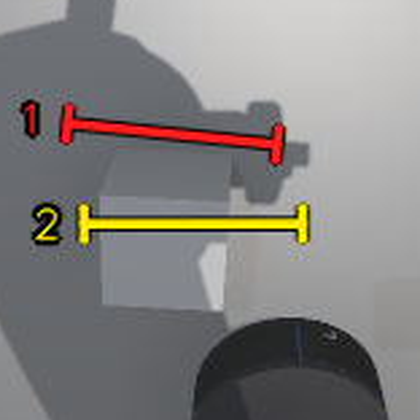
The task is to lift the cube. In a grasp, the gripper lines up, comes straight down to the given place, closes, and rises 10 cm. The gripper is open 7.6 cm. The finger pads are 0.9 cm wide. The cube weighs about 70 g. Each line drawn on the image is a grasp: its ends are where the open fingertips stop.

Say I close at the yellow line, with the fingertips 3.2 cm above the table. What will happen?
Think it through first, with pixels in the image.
Open fingertips: (84, 223) and (302, 223)
Way in: clear.
The fingers overlap it by 1.1 cm from their tips.
Width at the pads: 4.3 cm
Once gripped, the pads press on it about 5° from head-on.
Weight: about 70 g
Center of mass: (168, 227), 0.7 cm horizontally from the middle of where it's gripped
The pads can hold that.
Answer: It's held firmly, and lifts cleanly.
